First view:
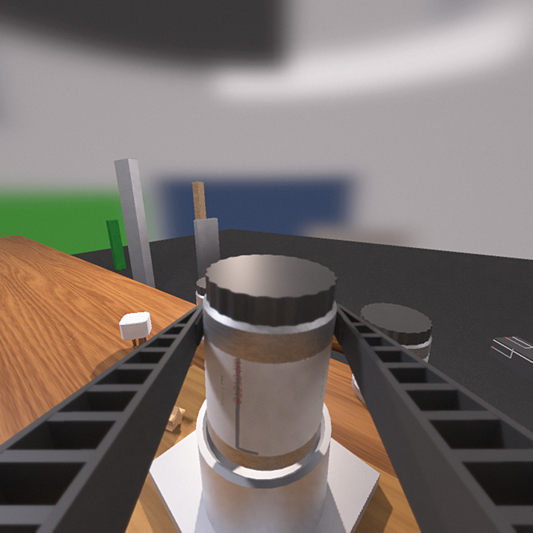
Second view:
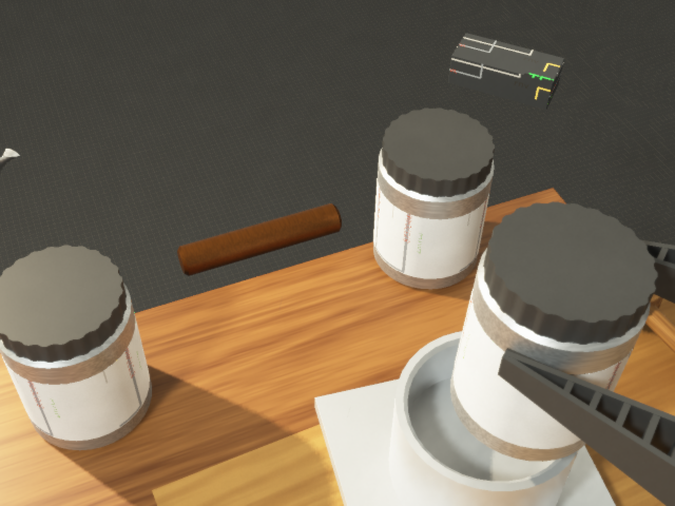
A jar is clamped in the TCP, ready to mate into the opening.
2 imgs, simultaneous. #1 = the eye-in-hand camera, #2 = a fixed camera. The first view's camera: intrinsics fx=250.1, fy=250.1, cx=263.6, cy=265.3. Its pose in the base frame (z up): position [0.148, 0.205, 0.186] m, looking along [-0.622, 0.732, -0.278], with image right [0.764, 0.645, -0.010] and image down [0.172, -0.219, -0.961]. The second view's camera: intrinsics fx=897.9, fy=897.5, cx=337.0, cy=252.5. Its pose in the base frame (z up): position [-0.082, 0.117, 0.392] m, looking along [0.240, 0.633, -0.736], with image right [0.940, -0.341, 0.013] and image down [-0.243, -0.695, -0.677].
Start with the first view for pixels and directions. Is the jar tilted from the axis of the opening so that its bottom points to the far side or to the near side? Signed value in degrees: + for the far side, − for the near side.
1.2
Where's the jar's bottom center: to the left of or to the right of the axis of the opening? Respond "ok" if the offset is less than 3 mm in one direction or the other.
ok
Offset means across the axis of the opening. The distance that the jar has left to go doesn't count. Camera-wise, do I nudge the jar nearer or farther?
farther
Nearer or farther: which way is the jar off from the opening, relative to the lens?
Nearer
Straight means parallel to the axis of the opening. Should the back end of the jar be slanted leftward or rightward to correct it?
It should be slanted leftward.
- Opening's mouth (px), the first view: [263, 414]
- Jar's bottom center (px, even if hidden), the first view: [263, 413]
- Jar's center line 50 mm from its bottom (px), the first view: [267, 339]
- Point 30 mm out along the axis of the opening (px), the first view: [263, 375]
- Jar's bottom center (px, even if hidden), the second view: [523, 399]
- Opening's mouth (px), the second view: [489, 404]
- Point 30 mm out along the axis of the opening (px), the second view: [499, 366]
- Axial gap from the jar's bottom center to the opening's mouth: 14.9 mm
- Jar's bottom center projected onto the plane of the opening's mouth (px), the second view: [518, 417]
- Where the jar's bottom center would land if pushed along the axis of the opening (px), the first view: [264, 433]
